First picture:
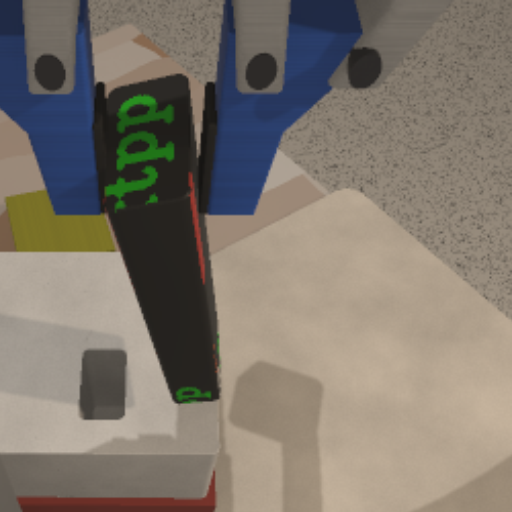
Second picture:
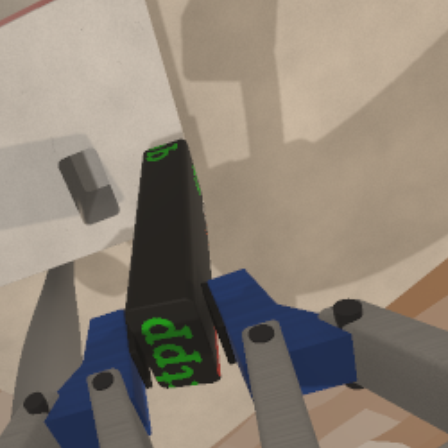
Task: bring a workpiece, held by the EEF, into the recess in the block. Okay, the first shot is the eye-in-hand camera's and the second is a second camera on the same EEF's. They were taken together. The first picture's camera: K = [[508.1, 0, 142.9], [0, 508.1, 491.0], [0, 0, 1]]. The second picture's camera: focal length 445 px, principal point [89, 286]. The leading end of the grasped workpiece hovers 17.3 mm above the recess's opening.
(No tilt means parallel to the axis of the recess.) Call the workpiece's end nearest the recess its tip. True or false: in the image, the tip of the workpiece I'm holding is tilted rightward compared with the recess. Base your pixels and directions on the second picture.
True
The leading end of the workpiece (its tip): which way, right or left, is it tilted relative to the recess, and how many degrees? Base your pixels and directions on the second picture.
Right, 10.3°
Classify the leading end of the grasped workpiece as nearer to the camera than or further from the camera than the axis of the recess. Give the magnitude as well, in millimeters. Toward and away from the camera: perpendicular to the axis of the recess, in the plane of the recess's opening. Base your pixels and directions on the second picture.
nearer, 0.8 mm
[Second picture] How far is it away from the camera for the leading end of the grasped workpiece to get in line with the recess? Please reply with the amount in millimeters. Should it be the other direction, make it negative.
0.8
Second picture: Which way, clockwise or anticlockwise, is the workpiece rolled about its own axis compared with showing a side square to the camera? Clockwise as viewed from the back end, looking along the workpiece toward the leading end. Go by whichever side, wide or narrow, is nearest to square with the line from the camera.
anticlockwise
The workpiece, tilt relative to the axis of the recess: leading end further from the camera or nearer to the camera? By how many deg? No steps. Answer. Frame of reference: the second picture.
nearer, 7.7 degrees
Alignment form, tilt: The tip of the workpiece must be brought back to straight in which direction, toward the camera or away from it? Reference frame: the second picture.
The tip must be brought back 7.7° away from the camera.
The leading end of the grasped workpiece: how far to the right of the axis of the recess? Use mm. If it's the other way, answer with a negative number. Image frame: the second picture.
31.7
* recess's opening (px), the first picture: [103, 383]
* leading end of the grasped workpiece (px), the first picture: [195, 361]
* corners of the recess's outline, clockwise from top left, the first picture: [82, 349], [126, 349], [124, 419], [77, 419]
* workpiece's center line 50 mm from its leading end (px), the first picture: [171, 251]
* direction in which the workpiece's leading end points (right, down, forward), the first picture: [0.21, 0.27, 0.94]
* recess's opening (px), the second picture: [89, 188]
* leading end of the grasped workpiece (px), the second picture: [174, 181]
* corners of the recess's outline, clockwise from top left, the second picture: [55, 161], [94, 145], [121, 213], [85, 226]
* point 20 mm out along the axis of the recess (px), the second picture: [89, 207]
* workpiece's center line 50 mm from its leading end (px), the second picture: [174, 270]
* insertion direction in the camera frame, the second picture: [0.00, -0.53, 0.85]
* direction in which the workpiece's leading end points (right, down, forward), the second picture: [0.14, -0.67, 0.73]
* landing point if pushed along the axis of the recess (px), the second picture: [167, 166]
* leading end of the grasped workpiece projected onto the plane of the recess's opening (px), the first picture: [191, 391]
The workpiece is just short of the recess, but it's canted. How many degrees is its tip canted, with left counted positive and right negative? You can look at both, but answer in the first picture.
-11.3°
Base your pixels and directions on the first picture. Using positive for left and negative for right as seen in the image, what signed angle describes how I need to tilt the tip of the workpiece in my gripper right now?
11.3°
